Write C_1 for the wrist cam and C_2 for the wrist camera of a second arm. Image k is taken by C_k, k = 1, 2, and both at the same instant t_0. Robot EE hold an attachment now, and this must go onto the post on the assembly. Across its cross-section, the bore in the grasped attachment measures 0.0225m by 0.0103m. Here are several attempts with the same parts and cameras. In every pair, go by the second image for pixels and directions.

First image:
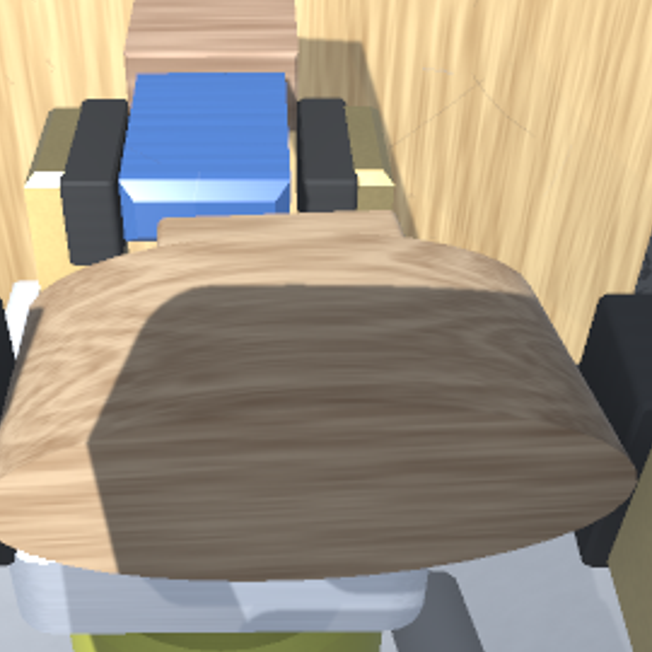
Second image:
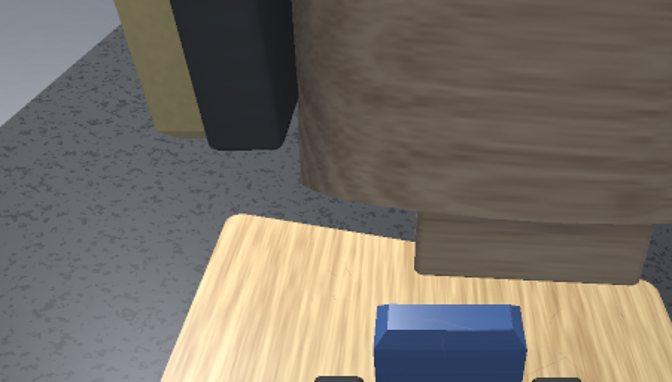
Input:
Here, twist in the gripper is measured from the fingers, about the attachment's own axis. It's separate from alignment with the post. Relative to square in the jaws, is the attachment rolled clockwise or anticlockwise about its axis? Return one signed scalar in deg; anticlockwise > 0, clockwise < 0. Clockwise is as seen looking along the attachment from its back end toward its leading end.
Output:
0.4
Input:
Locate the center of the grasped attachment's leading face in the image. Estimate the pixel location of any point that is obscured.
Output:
(519, 254)
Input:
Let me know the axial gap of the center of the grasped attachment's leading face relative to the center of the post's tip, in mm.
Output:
11

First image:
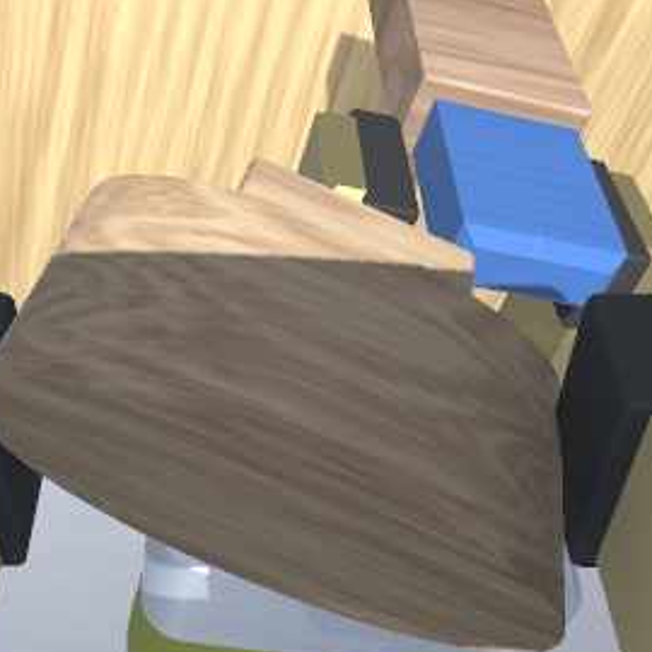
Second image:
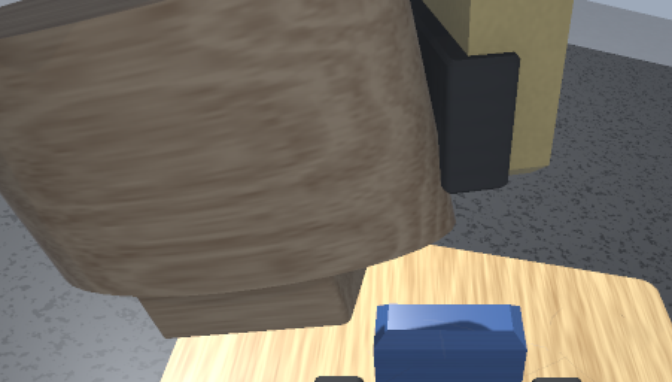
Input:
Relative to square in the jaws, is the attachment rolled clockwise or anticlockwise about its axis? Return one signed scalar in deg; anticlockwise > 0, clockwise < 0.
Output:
-21.3
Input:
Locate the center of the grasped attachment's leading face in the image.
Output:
(269, 295)
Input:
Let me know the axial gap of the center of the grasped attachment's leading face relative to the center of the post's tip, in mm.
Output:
3

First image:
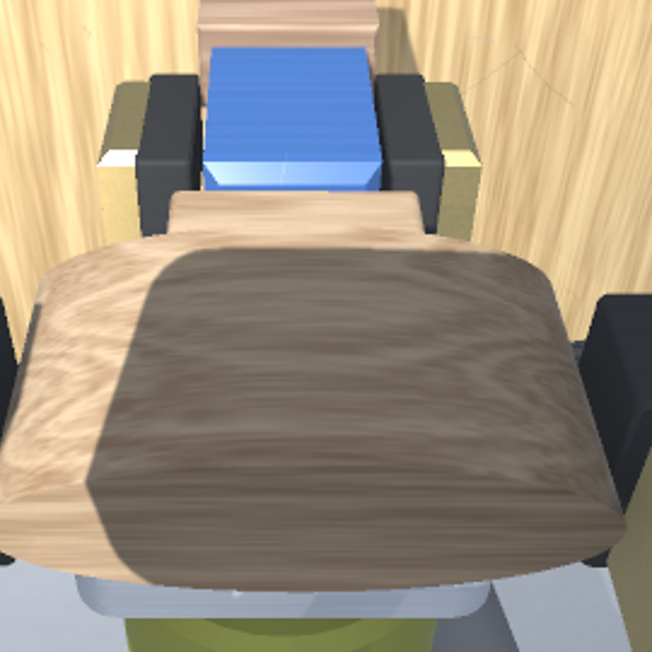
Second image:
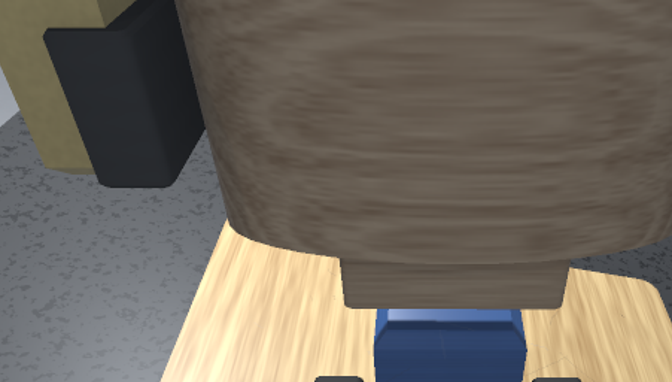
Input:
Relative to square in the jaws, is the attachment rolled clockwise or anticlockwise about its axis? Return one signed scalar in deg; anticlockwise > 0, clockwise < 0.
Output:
0.0
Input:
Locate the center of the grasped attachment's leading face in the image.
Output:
(451, 273)
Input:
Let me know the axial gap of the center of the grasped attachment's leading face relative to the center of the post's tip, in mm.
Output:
8

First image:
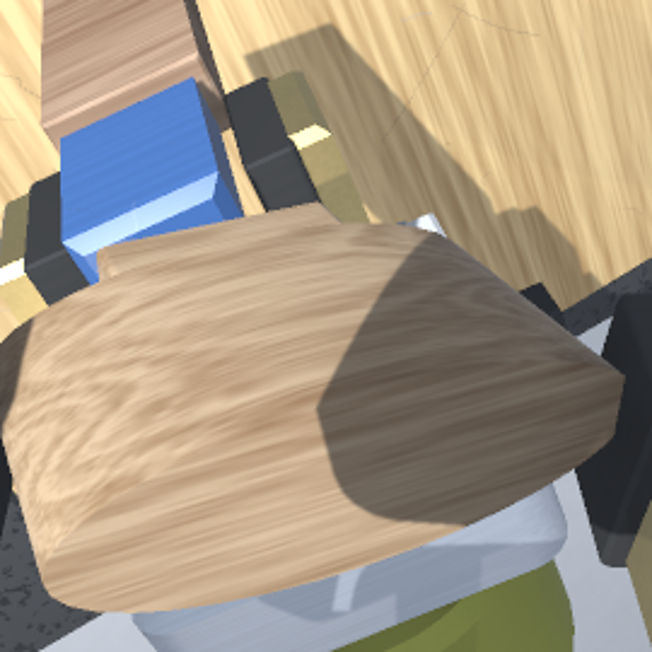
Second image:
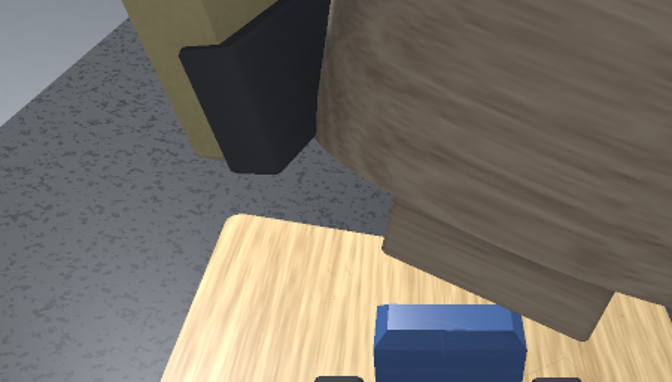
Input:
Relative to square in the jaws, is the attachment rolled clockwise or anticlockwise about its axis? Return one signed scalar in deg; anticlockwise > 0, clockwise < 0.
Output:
2.7
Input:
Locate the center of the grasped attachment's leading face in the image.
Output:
(497, 269)
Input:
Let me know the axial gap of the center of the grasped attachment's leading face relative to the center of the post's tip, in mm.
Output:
10

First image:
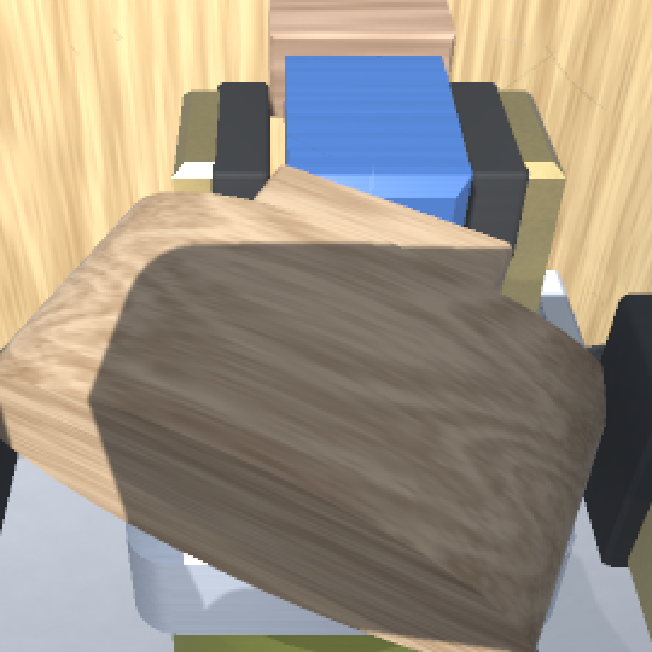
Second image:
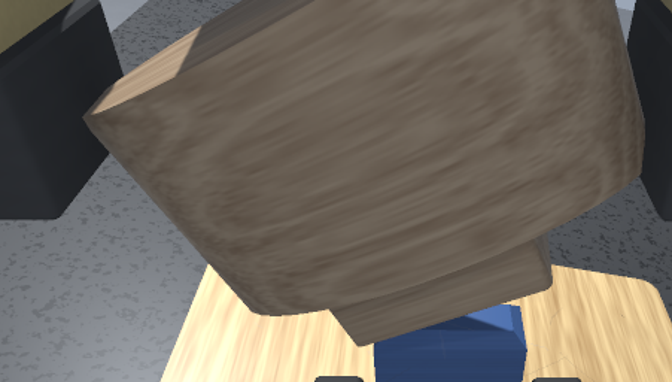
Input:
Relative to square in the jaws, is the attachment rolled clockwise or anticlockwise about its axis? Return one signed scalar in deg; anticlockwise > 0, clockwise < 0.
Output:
-3.7
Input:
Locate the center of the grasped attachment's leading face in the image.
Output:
(451, 281)
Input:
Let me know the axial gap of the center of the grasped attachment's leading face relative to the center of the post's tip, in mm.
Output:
7

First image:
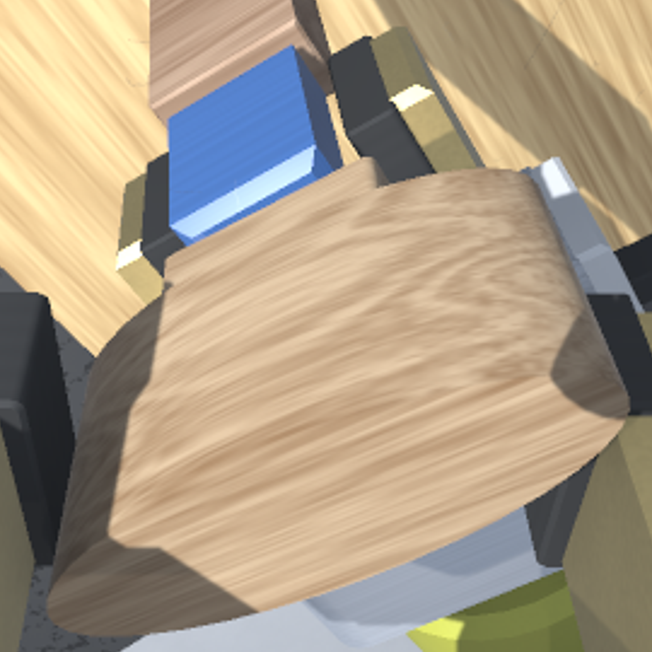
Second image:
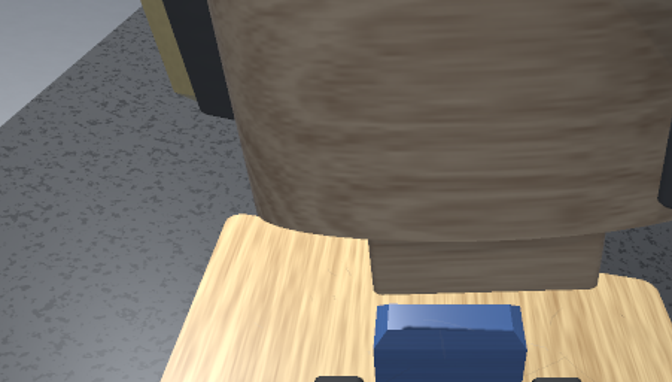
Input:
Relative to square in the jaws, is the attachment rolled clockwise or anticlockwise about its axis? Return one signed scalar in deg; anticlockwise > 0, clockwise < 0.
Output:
31.2
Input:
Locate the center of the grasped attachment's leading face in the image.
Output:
(481, 259)
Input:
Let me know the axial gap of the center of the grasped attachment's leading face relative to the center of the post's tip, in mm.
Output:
10
